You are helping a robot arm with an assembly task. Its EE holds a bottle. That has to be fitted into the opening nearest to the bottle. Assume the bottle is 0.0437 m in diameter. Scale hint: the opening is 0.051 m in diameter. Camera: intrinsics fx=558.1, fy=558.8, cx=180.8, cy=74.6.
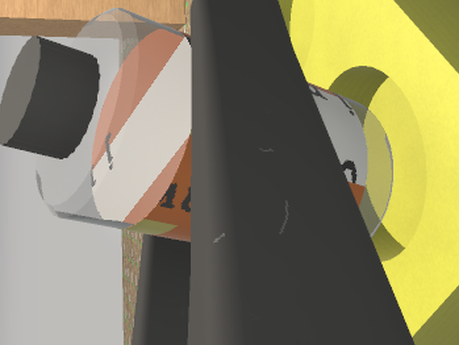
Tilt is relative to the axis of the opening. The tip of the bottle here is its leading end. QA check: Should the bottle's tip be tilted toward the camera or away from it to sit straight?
The tip should be tilted 17° toward the camera.
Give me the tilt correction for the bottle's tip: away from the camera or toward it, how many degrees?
Toward the camera, 17°
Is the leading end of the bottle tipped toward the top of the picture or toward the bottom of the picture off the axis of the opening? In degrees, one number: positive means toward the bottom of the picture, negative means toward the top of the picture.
13
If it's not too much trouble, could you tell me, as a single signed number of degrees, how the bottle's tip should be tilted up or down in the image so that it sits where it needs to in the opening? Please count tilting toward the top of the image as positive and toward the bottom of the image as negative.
+13°
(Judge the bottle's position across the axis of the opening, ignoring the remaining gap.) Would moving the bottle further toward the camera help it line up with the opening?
Yes
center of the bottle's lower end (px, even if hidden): (328, 179)
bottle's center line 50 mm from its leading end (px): (169, 133)
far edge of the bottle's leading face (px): (277, 175)
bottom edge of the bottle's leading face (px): (321, 257)
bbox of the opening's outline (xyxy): [313, 65, 426, 261]
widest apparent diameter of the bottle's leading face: 152 px
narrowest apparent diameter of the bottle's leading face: 113 px
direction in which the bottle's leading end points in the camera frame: [0.83, 0.29, 0.48]
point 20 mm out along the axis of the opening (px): (292, 163)
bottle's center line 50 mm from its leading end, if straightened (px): (142, 187)
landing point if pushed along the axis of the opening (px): (357, 178)
